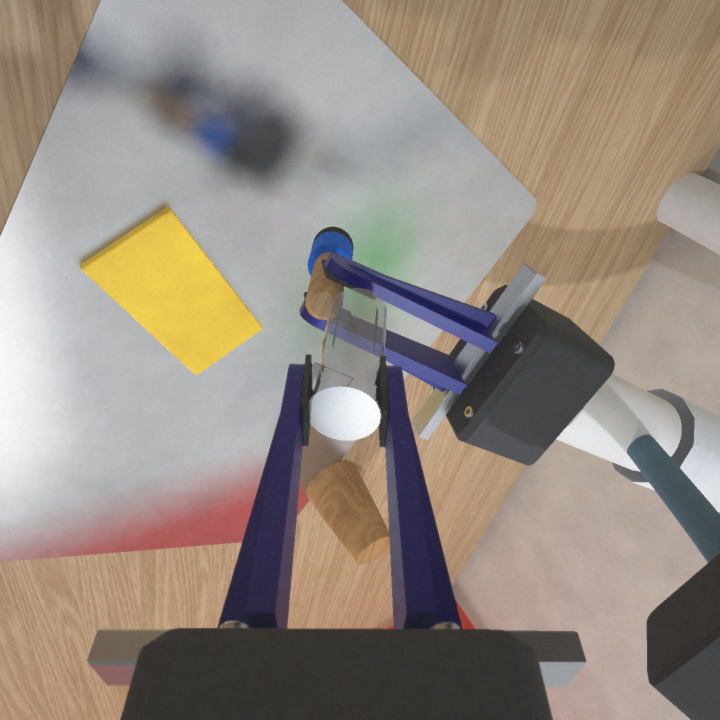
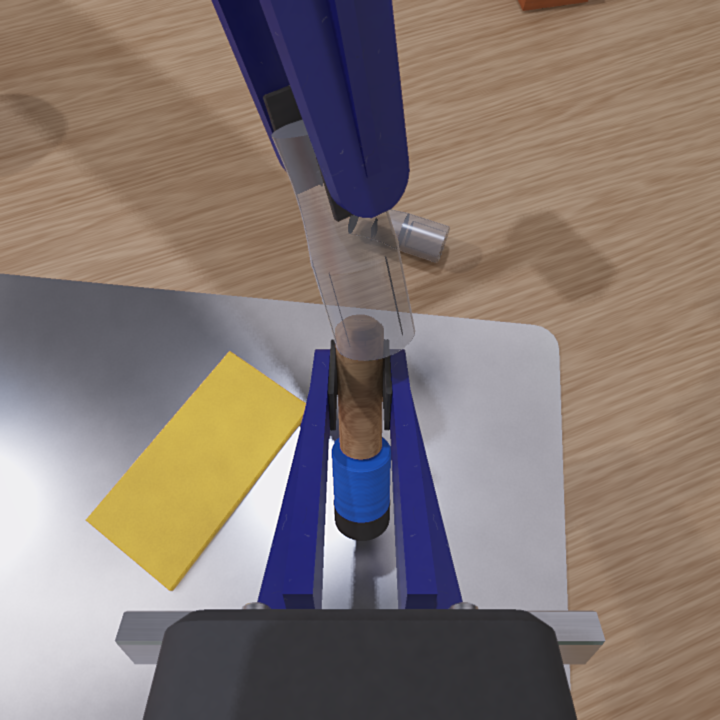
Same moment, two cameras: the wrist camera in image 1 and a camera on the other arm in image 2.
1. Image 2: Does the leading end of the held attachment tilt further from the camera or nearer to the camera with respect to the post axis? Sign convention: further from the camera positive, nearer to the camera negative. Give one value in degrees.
2
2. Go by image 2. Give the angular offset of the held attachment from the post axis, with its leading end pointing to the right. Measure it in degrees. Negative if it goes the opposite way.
12
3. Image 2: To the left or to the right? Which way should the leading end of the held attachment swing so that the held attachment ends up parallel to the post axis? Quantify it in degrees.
12° left
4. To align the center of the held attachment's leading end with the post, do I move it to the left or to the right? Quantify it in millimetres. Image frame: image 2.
4 mm left
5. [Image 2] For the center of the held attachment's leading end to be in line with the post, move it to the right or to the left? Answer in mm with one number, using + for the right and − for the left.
-4
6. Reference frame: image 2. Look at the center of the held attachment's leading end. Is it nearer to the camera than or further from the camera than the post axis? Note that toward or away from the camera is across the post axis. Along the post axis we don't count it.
nearer
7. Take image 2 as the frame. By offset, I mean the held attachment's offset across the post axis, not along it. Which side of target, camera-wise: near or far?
Near.
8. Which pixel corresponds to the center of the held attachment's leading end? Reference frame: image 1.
[358, 312]
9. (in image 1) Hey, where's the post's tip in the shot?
[323, 304]
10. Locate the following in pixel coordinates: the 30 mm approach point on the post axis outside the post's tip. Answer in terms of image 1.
[318, 339]
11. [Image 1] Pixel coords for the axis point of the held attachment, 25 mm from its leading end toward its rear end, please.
[352, 355]
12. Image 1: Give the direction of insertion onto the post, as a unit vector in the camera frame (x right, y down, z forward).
[0.00, -0.45, 0.89]
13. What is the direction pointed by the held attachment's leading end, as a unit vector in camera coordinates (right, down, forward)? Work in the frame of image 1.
[0.08, -0.62, 0.78]
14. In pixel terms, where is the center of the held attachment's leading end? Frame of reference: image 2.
[375, 337]
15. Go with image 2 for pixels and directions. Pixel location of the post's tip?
[359, 322]
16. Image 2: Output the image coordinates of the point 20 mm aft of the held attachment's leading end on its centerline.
[357, 266]
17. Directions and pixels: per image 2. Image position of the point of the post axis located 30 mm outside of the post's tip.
[358, 214]
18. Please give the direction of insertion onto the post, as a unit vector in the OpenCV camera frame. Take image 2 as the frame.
[0.01, 0.84, 0.54]
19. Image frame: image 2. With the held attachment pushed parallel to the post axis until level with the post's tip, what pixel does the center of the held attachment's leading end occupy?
[375, 344]
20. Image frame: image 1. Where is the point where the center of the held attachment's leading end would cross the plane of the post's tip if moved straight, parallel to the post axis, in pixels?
[358, 310]
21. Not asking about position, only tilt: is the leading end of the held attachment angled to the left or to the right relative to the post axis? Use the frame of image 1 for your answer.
right
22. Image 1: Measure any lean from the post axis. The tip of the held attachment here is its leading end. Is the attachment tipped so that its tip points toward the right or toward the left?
Its tip points toward the right.
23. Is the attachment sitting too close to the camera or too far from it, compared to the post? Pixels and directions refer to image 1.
Too far
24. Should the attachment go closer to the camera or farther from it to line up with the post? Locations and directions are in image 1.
Closer
